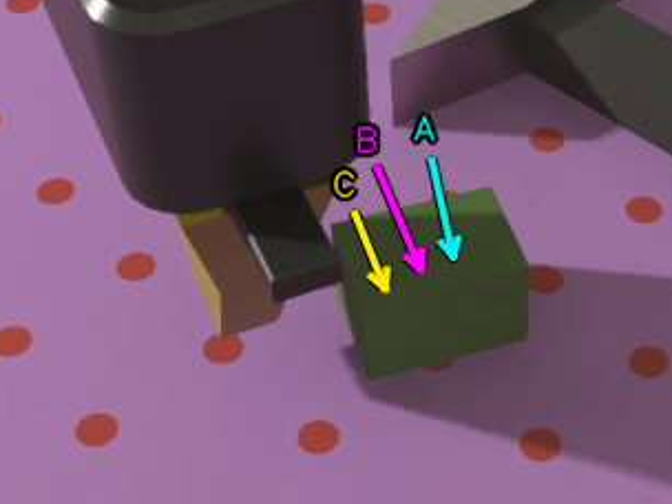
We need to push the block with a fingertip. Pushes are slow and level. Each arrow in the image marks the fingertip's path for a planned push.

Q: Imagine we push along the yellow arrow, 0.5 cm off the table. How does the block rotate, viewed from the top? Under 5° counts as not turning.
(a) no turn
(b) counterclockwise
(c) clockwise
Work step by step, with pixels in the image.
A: The push goes from (354, 212) to (385, 289).
In the image, it goes mostly down.
The center of mass is at (430, 282). Projected to the push's height, it's at (430, 301).
The push's line passes left of the center of mass.
Pushing down, left of the center of mass, turns it counterclockwise.
Answer: b
